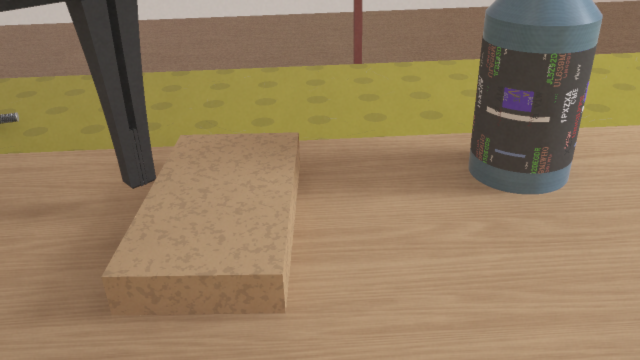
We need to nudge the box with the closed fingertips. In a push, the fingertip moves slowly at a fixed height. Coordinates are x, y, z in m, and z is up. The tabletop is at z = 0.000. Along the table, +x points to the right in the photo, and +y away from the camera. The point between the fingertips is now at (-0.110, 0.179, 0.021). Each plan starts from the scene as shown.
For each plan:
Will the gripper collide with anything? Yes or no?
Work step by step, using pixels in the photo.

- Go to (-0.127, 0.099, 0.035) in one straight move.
Path of the gripper's tip: (140, 182) to (47, 241)
Height above the table: 0.021 m to 0.035 m
Nothing is in the way.
Answer: No

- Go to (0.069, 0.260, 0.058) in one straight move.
Path of the gripper's tip: (140, 182) to (420, 70)
Height above the table: 0.021 m to 0.058 m
After 0.001 m, a finger hits the box at (157, 177).
Answer: Yes

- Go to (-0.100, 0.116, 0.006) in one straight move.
Path of the gripper's tip: (140, 182) to (130, 266)
Height above the table: 0.021 m to 0.006 m
After 0.003 m, a finger hits the box at (155, 180).
Answer: Yes
